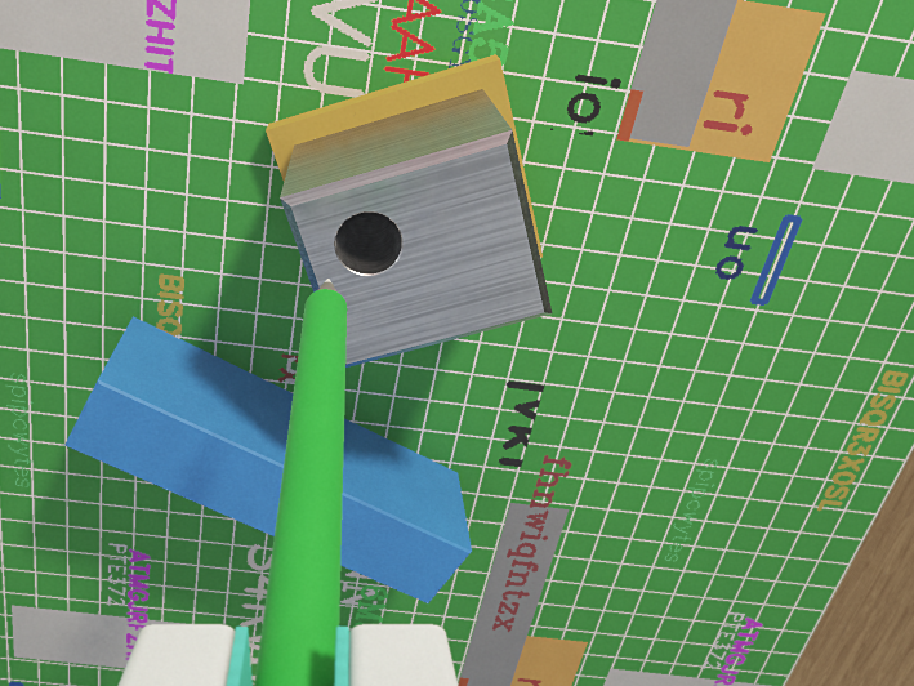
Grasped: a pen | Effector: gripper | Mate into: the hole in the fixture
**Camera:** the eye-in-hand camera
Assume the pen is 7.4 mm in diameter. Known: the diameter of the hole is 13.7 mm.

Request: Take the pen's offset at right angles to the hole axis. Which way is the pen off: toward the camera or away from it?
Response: Away from the camera, 1 mm.
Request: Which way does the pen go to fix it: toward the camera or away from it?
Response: Toward the camera, 1 mm.
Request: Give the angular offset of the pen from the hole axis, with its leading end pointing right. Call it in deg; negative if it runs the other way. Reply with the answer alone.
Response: 0
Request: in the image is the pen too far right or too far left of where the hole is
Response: too far left
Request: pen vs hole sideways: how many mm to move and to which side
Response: 8 mm, right
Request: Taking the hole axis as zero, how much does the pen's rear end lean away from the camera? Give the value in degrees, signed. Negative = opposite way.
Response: 0
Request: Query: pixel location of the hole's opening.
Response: (368, 244)
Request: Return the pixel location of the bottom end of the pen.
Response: (328, 280)
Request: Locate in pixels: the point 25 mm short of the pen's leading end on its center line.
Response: (323, 344)
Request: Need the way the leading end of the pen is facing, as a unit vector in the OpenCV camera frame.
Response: [0.00, -0.43, 0.90]
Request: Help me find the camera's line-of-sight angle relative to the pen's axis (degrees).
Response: 24
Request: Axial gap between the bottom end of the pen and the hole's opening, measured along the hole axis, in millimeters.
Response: 16 mm
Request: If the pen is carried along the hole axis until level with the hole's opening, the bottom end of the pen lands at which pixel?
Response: (330, 248)
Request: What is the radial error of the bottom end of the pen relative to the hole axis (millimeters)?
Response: 8
